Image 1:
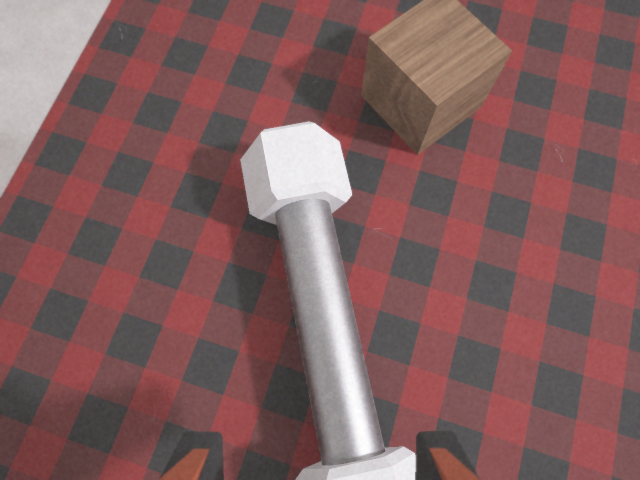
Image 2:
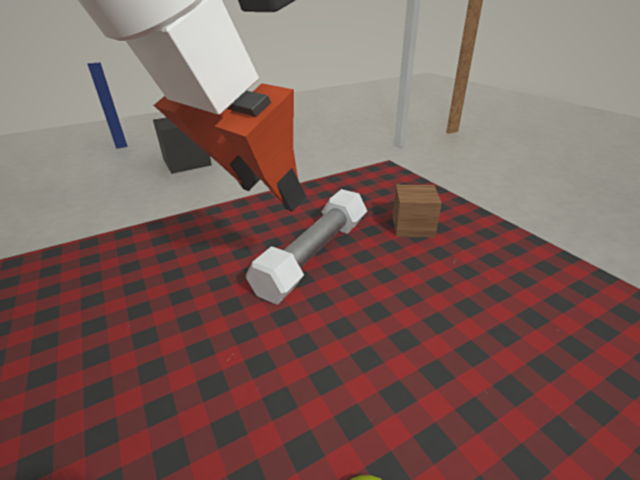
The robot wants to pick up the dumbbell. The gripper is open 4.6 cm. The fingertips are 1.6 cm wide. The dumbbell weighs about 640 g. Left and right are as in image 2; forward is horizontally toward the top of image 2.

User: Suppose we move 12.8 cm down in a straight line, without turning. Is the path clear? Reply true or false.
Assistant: false
